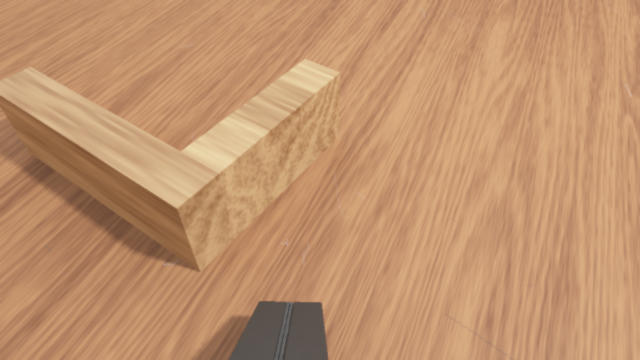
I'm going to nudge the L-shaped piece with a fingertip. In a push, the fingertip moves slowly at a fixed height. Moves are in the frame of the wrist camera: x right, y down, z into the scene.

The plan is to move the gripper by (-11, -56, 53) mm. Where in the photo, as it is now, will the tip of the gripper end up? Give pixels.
(270, 142)

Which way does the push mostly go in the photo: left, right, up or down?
up

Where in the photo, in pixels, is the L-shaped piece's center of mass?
(174, 154)

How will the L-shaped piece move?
It slides, and turns counterclockwise by about 25° (seen from above).
